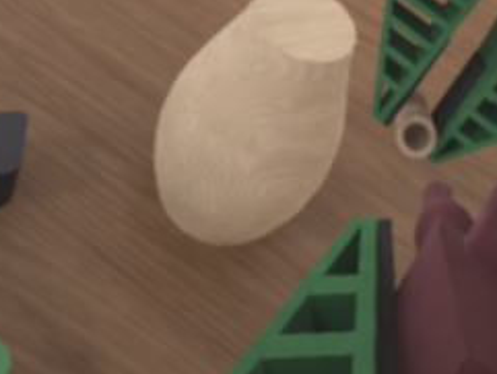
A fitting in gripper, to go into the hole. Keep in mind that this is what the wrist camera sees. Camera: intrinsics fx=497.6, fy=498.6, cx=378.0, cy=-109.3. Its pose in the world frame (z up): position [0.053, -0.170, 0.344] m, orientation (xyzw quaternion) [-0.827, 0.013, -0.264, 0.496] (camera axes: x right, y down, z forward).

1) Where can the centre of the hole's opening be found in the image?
x=416, y=137
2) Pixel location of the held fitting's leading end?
x=437, y=196
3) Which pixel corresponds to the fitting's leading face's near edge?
x=434, y=180
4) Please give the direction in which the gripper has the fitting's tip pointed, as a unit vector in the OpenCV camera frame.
[0.00, 0.08, 1.00]
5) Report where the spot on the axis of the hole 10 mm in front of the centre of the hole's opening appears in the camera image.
x=419, y=152
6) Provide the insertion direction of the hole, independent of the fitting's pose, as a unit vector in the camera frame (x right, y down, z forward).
[0.02, 0.17, 0.98]
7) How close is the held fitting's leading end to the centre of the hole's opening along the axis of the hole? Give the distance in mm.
28.4 mm
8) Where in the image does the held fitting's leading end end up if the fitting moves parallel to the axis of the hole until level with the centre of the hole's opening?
x=424, y=141
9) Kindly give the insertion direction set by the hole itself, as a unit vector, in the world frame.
[0.50, 0.71, -0.50]
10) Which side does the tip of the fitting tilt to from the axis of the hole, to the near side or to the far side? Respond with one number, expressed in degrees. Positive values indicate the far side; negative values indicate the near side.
-6
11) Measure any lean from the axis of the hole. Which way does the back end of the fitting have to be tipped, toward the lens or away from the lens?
Toward the lens
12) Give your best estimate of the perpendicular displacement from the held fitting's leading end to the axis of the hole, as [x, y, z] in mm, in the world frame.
[-1.7, 1.1, -0.2]
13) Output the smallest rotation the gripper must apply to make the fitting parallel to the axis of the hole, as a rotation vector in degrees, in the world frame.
[-5, 1, -3]
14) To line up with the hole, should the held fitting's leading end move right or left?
Left
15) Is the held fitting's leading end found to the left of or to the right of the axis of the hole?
Right
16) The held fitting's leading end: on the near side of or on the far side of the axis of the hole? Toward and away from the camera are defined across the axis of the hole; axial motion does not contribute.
Far side
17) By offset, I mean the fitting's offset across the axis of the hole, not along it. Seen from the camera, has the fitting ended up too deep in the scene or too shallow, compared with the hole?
Too deep
